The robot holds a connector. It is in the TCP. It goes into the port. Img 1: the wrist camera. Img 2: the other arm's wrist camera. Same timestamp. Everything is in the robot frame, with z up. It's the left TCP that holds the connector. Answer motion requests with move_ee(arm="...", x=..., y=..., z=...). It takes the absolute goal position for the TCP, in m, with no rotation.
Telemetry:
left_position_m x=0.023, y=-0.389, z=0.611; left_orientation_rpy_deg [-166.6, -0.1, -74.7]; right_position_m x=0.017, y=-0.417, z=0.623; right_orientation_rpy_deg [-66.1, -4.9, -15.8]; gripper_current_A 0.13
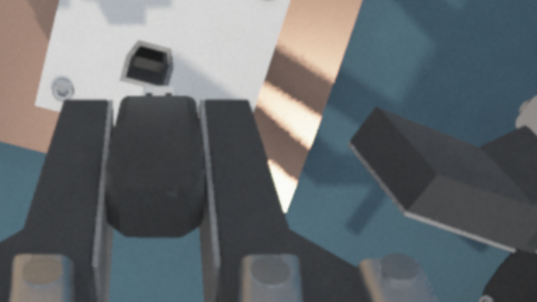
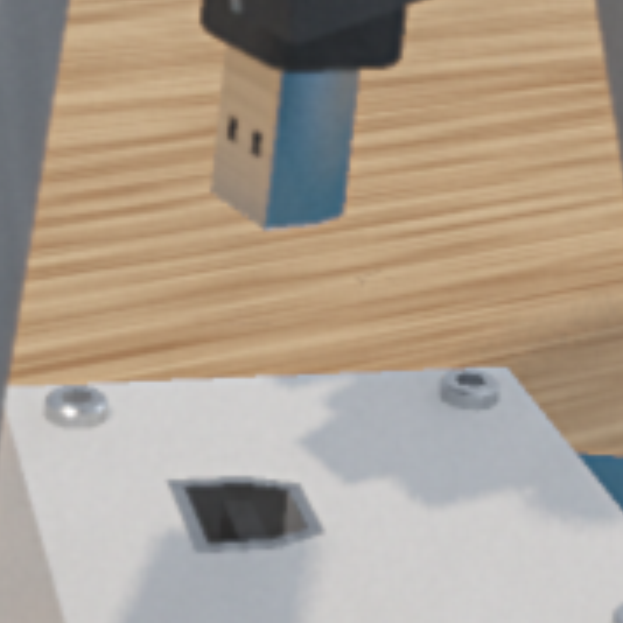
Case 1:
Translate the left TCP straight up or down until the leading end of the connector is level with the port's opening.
move_ee(arm="left", x=0.023, y=-0.389, z=0.586)
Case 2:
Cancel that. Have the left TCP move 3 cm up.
move_ee(arm="left", x=0.023, y=-0.389, z=0.641)
